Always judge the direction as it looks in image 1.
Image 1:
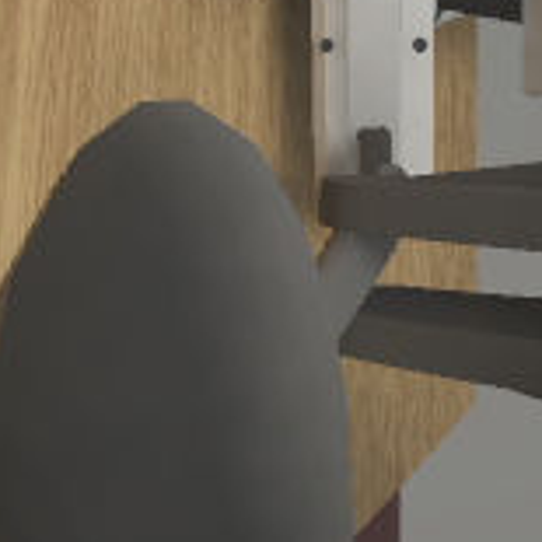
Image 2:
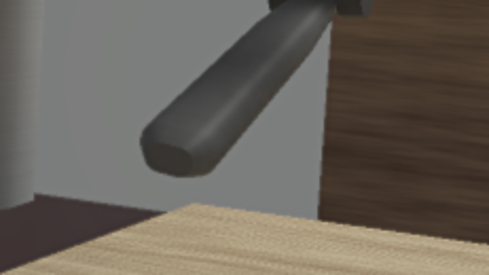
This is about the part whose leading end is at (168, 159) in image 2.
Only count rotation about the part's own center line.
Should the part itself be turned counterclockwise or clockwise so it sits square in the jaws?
clockwise
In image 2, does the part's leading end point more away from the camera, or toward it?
toward
